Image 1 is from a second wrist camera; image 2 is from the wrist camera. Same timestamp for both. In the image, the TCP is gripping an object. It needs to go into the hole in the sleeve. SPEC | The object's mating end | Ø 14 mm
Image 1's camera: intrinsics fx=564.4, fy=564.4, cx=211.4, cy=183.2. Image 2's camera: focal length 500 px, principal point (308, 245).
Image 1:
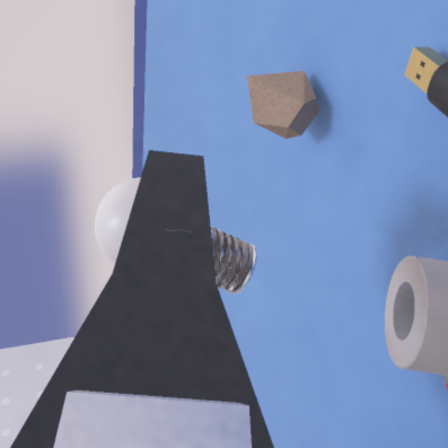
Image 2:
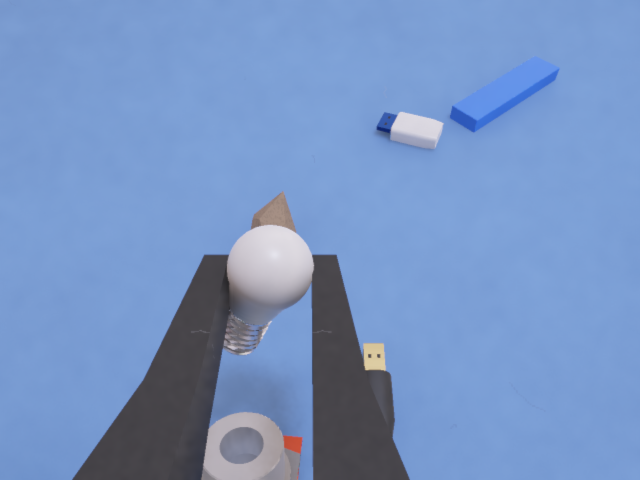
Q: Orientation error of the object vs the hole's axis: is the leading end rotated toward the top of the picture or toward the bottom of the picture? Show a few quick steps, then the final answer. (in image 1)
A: Leading end at (243, 269)
30 mm back along its center line: (139, 223)
If it were straight, that would be at (128, 252)
The difference has a component of 28.5 px toward the top of the picture
At about 4.03 px/mm, that's 28.5 / 4.03 = 7.1 mm
Its rear end leans asin(7.1 / 30) = 14° that way, so its leading end points toward the bottom of the picture
Answer: Down

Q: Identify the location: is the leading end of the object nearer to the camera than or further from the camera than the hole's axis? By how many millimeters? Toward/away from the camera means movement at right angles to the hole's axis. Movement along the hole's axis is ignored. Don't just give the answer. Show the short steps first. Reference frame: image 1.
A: Image 1: leading end at (243, 269), hole at (403, 310)
Image 2: leading end at (235, 338), hole at (241, 444)
Let g be the gap along the axis, d the offset away from image 1's camera, and s the offset downward in image 1
s ≈ -4.2 mm
In image 1 it looks 39.5 mm out along the axis: 0.94 g + 0.35 d + 0.01 s = 39.5
In image 2 it looks 1.5 mm across the axis (right is positive): -0.53 d - 0.85 s = 1.5
Solving: g = 40.6 mm, d = 3.9 mm
Answer: 3.9 mm further

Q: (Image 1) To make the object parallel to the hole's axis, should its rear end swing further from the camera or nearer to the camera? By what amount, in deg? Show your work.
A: If it were straight, the object would be seen about 85° from end-on
It's seen about 66° from end-on
Its rear end leans 85 - 66 = 19° nearer to the camera, so its leading end points further from the camera
Answer: 19° further

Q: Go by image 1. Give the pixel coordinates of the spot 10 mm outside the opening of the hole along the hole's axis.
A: (364, 304)

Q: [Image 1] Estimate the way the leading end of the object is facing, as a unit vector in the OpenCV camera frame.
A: [0.86, 0.42, 0.30]

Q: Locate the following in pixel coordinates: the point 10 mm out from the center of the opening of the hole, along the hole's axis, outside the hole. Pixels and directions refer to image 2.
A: (239, 424)

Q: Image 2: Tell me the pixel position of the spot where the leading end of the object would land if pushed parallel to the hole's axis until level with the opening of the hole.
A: (244, 430)

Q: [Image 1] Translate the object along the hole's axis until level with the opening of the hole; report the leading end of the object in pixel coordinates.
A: (399, 293)

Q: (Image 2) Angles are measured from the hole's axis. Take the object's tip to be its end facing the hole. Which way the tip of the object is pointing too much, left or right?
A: It points too much to the left.

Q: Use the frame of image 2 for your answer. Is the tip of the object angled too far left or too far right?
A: Too far left

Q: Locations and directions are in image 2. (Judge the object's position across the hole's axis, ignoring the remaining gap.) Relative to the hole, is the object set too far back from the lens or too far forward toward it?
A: Too far back from the lens, 5.5 mm.

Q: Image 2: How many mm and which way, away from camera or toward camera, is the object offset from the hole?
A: 5.5 mm away from the camera.
